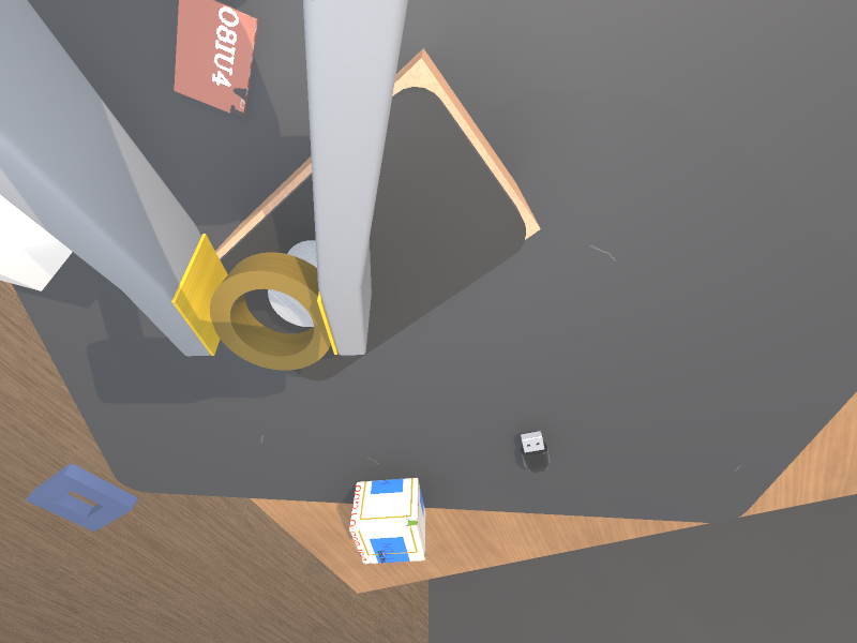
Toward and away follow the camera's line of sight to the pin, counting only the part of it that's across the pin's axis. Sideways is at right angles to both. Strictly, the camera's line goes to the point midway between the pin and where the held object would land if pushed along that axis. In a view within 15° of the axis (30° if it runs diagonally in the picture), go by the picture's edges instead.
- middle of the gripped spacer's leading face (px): (283, 303)
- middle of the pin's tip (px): (303, 298)
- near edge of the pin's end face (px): (317, 271)
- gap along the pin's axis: 4.7 mm
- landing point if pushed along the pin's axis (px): (288, 294)
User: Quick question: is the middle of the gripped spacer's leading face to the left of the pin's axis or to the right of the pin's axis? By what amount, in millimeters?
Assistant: 4.2 mm left
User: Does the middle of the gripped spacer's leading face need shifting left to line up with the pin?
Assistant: no
